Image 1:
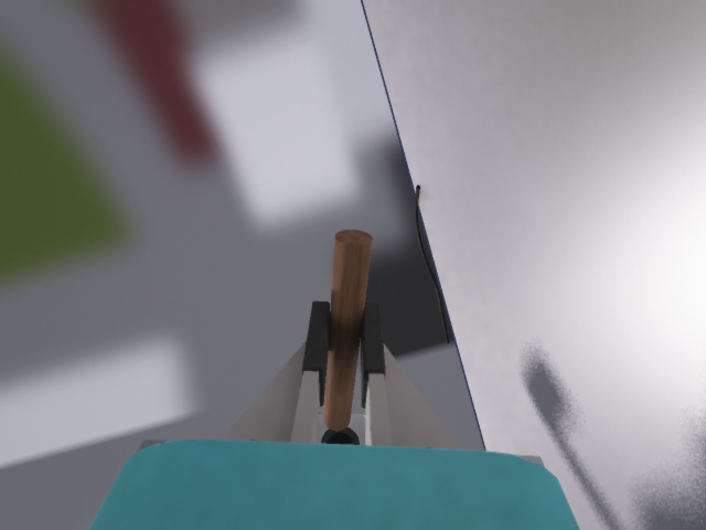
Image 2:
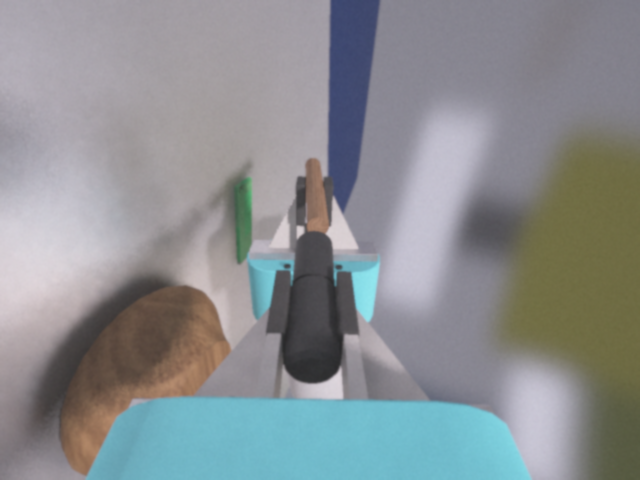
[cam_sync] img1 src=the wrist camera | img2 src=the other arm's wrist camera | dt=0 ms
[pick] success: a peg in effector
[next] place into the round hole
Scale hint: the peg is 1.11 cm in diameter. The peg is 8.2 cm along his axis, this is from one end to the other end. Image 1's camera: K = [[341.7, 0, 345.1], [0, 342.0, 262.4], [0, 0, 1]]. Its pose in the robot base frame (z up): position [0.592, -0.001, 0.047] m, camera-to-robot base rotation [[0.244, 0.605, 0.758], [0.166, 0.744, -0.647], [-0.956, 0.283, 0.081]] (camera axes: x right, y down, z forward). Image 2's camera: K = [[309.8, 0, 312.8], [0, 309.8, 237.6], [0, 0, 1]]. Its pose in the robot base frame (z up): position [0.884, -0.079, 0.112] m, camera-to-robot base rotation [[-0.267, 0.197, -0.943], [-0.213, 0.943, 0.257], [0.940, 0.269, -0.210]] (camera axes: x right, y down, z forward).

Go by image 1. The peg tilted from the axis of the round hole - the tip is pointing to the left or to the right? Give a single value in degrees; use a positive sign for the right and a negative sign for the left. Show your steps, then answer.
Tip at (336, 418)
50 mm back along its center line: (345, 323)
If it were straight, that would be at (339, 321)
The difference has a component of 6.6 px to the right
At about 2.94 px/mm, that's 6.6 / 2.94 = 2.2 mm
Its back end leans asin(2.2 / 50) = 3° that way, so its tip points to the left
So: -3
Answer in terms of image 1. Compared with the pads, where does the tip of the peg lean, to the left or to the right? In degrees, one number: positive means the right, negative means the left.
-3
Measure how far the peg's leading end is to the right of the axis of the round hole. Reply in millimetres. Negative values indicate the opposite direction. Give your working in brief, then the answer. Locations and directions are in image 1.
Tip at (336, 418), round hole at (340, 442)
Gap along the axis ≈ 17.3 mm
Pushed straight in, it lands at (336, 445)
Its miss has a component of 4.1 px to the left
Scale that way ≈ 2.29 px/mm
Offset = 4.1 / 2.29 = 1.8 mm
So: -1.8
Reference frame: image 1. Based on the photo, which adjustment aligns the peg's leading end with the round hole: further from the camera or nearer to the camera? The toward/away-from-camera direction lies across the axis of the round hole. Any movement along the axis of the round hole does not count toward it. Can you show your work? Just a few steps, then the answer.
Tip at (336, 418), round hole at (340, 442)
Gap along the axis ≈ 17.3 mm
Pushed straight in, it lands at (336, 445)
Its miss has a component of 2.4 px nearer to the camera
Scale that way ≈ 2.16 px/mm
Offset = 2.4 / 2.16 = 1.1 mm
So: Further
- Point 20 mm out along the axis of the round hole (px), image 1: (341, 411)
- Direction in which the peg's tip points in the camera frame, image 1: [-0.07, 0.87, 0.49]
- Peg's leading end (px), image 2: (318, 226)
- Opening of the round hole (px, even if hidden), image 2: (314, 245)
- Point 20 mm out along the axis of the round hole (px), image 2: (314, 222)
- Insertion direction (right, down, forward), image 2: [-0.01, 0.58, -0.81]
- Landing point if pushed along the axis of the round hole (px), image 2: (318, 248)
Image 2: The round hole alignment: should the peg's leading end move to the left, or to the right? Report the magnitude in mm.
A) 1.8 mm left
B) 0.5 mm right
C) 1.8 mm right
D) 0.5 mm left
A
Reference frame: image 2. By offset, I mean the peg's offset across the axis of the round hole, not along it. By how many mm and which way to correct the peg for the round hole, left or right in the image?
1.8 mm left
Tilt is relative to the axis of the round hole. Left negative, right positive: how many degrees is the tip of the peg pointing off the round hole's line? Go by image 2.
3°
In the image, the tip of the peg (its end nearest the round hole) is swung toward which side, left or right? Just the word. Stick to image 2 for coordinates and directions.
right
